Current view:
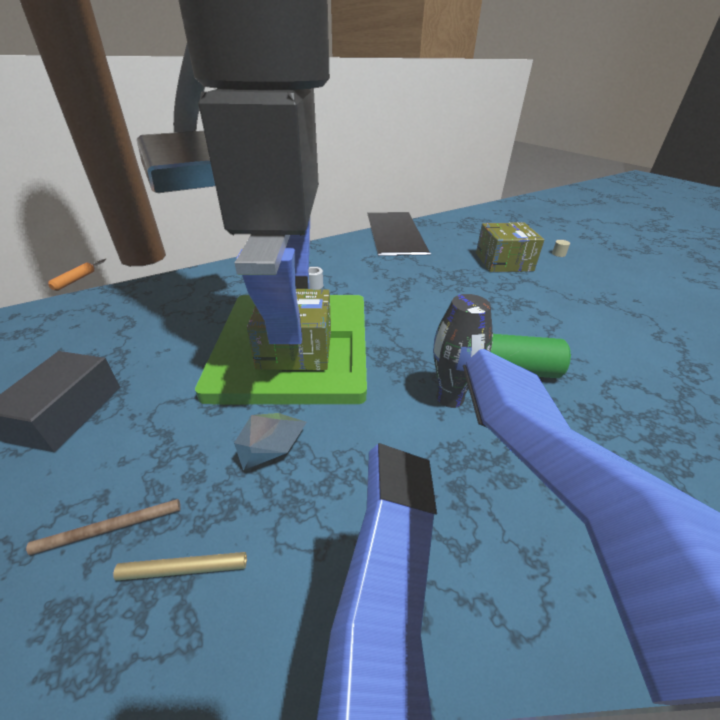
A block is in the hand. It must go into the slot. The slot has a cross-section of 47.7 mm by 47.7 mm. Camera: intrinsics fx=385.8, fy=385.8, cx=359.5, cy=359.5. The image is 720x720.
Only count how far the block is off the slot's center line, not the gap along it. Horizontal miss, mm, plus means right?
-15.2 mm
